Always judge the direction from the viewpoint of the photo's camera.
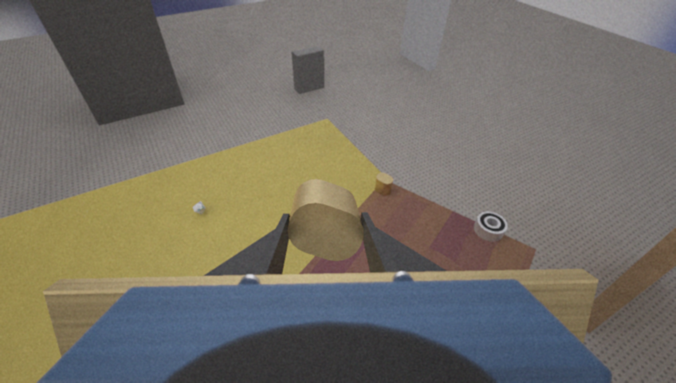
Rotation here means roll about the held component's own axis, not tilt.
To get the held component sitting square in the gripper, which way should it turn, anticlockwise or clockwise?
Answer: Anticlockwise

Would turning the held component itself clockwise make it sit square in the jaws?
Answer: No
